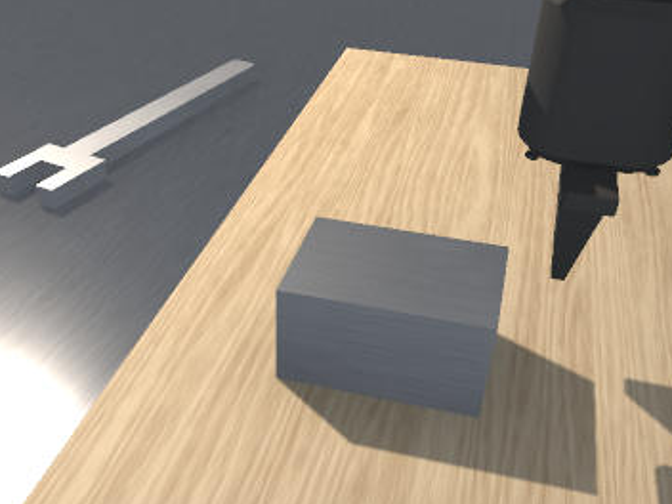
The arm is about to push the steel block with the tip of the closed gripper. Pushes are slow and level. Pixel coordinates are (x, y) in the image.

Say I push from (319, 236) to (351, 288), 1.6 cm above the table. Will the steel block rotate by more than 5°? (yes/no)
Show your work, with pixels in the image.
In the image, it goes mostly down.
The center of mass is at (393, 312). Projected to the push's height, it's at (392, 321).
The push's line passes left of the center of mass.
Pushing down, left of the center of mass, turns it counterclockwise.
Answer: yes
